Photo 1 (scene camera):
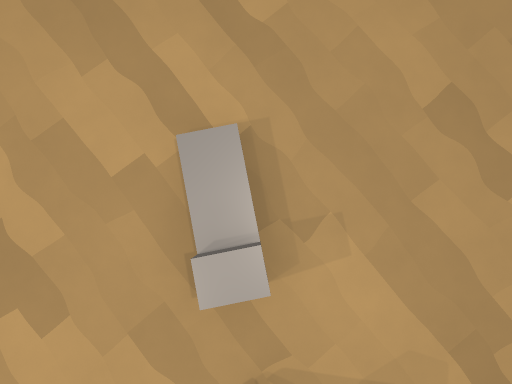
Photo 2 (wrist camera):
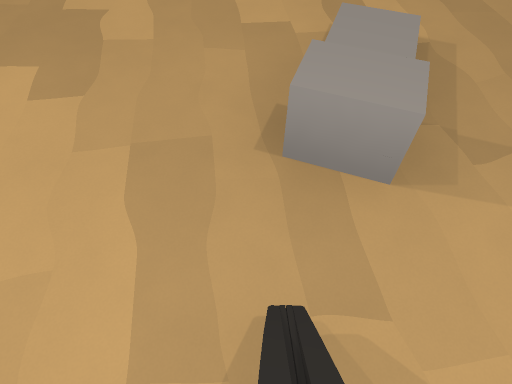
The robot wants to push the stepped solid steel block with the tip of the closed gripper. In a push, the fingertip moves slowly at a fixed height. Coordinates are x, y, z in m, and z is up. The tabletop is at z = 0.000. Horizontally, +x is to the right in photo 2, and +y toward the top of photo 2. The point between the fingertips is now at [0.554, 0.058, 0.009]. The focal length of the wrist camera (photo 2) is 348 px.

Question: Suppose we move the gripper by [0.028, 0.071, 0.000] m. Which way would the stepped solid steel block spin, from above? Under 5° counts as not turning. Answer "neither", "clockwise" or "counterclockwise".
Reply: neither

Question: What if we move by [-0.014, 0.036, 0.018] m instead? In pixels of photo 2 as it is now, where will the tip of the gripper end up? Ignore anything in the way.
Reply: [239, 174]

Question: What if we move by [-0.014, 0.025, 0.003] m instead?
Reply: [238, 230]

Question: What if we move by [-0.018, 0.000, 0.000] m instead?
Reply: [223, 310]
